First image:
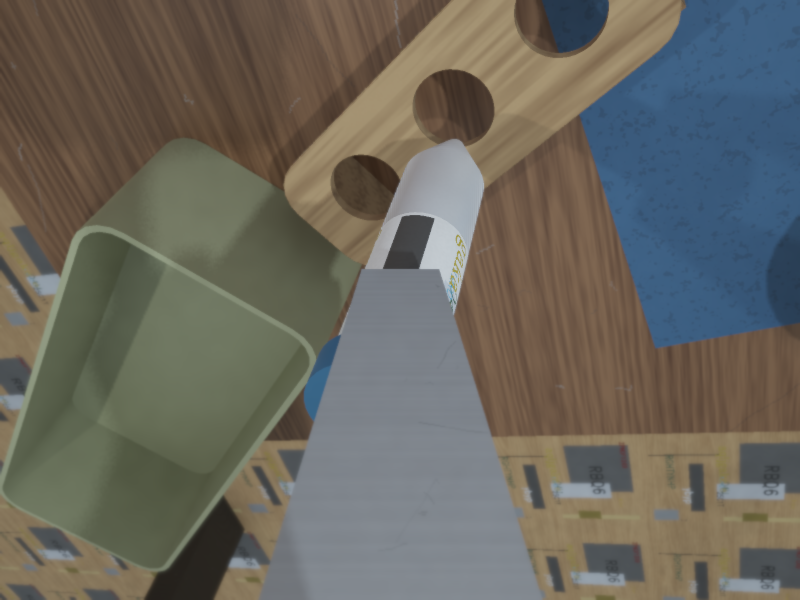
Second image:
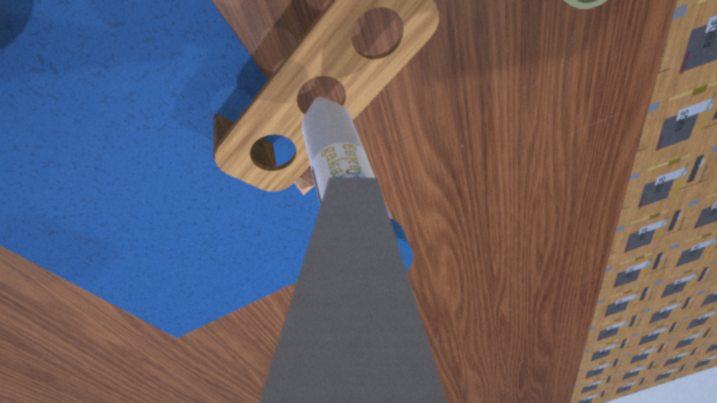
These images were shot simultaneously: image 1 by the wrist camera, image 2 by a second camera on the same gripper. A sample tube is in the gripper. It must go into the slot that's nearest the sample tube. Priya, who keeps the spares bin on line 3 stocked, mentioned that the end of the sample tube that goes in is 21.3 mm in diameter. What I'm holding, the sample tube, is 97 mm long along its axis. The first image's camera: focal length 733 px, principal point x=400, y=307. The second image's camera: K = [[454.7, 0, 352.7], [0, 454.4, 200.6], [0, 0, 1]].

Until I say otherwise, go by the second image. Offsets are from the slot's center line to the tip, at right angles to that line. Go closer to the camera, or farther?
Farther.
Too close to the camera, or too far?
Too close.
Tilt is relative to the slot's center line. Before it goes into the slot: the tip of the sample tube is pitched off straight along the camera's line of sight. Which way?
Away from the lens
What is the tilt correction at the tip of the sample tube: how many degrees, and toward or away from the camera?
3° toward the camera
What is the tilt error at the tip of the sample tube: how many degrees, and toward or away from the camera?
3° away from the camera
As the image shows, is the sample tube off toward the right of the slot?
No
